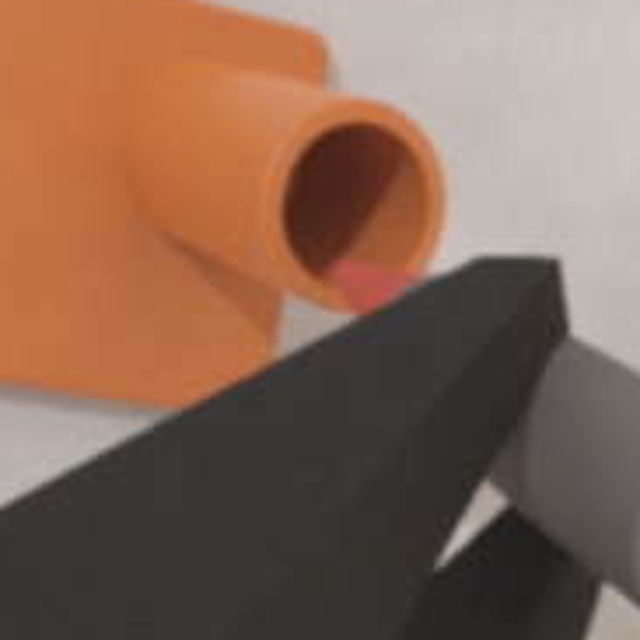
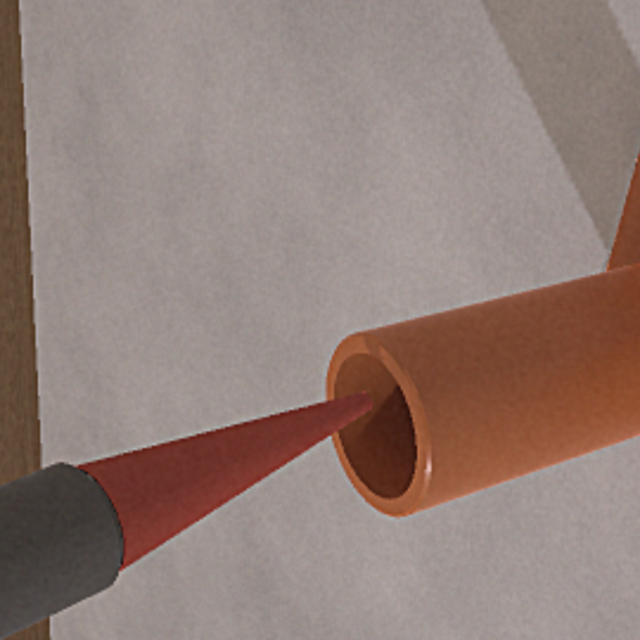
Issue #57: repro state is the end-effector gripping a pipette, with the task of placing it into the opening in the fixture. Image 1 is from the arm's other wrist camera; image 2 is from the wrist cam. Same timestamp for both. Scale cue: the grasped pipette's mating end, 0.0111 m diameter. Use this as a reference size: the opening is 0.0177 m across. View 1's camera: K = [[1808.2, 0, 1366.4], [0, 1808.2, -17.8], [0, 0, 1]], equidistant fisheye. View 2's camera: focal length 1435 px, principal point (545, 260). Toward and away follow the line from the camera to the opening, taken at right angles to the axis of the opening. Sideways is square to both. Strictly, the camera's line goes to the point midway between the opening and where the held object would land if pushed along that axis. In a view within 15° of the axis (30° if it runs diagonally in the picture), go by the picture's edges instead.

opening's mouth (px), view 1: (357, 207)
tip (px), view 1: (342, 270)
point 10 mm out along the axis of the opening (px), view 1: (398, 221)
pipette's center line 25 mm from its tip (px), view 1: (406, 319)
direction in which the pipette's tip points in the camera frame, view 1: [-0.72, -0.03, 0.70]
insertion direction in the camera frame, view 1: [-0.84, -0.05, 0.54]
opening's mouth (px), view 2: (373, 426)
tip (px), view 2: (365, 400)
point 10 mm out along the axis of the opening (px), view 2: (299, 448)
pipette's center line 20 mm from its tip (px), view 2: (225, 462)
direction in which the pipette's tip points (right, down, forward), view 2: [0.63, -0.25, 0.74]
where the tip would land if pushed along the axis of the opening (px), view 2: (391, 393)
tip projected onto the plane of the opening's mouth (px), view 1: (328, 264)

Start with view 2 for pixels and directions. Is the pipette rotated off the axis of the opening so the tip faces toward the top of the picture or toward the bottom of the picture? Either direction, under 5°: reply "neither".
up

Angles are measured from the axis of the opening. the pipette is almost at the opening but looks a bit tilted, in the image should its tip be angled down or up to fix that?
its tip should be angled down.

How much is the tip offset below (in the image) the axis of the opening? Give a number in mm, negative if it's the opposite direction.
-3.0

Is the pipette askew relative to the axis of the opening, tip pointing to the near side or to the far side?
far side

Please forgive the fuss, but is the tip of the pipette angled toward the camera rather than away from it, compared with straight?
No

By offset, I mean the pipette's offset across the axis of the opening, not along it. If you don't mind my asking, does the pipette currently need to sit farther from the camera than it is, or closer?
farther

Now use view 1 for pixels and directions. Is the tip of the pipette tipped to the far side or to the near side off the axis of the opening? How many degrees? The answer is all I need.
11° to the far side
